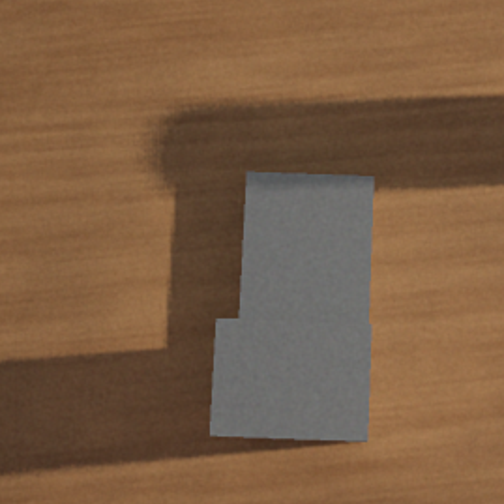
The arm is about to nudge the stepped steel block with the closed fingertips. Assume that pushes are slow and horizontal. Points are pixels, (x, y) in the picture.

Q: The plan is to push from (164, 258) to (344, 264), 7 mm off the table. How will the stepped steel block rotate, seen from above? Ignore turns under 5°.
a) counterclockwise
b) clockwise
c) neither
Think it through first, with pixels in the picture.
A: In the picture, it goes mostly right.
The center of mass is at (300, 353). Projected to the push's height, it's at (303, 359).
The push's line passes above the center of mass.
Pushing right, above the center of mass, turns it clockwise.
Answer: b
